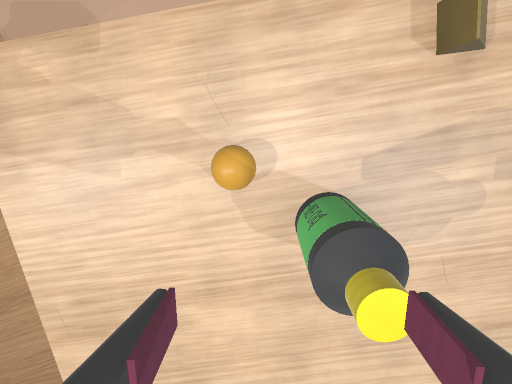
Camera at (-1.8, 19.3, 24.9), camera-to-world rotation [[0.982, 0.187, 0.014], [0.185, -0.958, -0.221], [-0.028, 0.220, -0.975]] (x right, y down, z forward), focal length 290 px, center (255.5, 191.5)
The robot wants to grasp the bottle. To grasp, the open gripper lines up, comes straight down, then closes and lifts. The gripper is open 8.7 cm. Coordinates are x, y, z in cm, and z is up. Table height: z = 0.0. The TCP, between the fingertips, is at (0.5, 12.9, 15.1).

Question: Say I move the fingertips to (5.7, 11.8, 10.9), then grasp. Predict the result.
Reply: It's held firmly, and lifts cleanly.
